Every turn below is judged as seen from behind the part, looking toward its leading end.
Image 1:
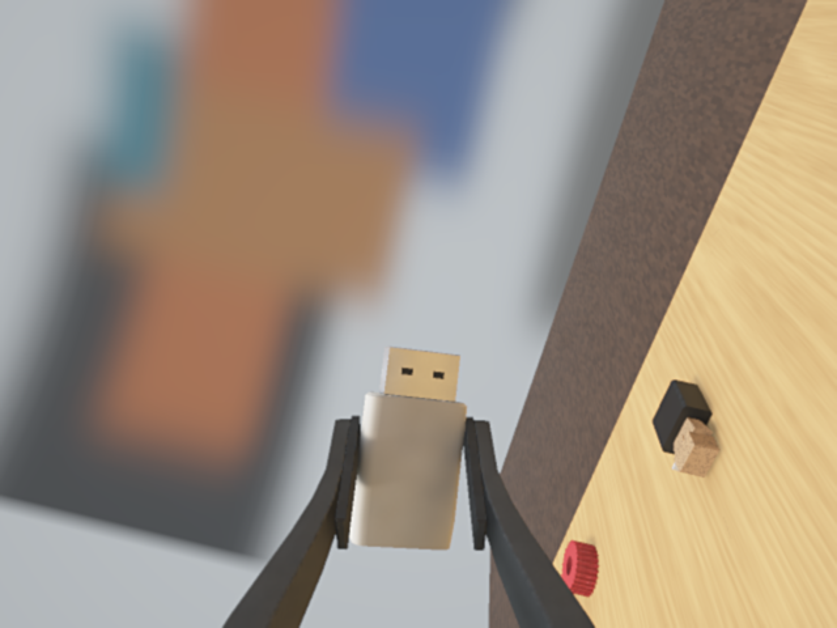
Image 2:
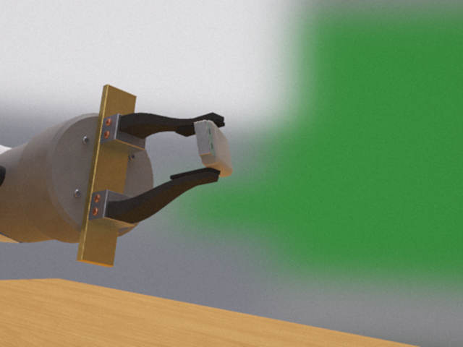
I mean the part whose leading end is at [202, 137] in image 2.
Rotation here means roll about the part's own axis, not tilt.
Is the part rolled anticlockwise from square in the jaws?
no
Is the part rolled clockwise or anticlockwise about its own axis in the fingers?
clockwise
